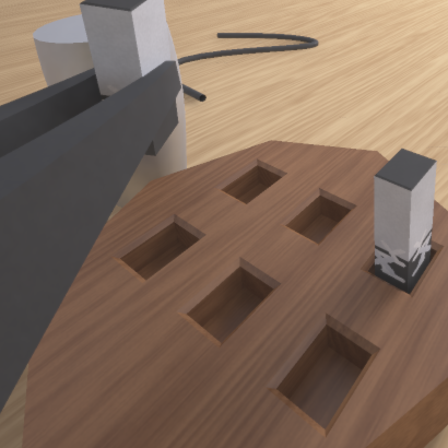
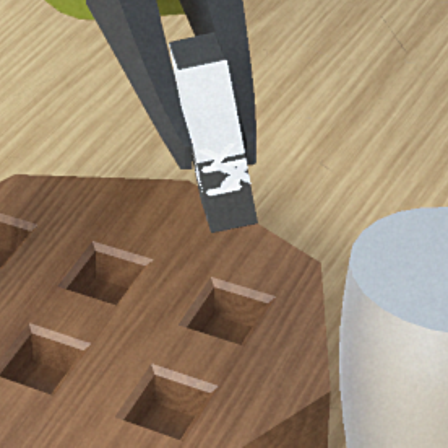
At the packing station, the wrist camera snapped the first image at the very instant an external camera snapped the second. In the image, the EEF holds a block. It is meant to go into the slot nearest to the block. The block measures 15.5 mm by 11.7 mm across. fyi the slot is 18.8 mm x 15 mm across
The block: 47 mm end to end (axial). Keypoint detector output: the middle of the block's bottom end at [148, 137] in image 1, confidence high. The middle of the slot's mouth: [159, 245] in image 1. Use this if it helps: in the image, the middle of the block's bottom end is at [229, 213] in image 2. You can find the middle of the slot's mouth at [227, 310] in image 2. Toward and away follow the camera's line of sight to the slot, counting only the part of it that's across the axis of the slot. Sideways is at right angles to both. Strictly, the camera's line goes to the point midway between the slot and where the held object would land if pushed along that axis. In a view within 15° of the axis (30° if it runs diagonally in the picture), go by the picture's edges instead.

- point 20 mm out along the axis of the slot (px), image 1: [145, 197]
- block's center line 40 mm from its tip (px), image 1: [127, 18]
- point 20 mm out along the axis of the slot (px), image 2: [228, 250]
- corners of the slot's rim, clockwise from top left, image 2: [214, 282], [267, 298], [240, 340], [186, 323]
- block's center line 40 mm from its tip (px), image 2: [201, 73]
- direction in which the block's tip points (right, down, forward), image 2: [0.25, 0.90, 0.36]
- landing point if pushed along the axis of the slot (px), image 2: [227, 329]
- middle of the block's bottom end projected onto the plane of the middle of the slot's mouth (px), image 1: [174, 228]

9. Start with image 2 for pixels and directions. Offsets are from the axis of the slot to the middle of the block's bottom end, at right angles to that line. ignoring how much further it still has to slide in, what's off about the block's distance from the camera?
it's too close

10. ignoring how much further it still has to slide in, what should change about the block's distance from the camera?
make it farther

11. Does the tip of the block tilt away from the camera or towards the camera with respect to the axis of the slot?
towards

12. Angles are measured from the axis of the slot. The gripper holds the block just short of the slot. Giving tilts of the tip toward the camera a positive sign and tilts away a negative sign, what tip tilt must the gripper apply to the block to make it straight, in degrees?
-5°

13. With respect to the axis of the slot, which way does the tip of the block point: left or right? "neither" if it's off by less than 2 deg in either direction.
right

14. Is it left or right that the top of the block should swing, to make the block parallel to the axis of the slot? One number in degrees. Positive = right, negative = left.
+10

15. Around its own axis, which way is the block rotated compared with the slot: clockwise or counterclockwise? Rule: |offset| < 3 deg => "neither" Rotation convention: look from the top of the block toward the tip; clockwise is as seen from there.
counterclockwise

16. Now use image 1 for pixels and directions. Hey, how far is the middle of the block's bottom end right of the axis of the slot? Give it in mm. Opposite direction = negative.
+5.3

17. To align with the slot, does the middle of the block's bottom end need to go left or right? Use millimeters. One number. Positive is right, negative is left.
-5.3
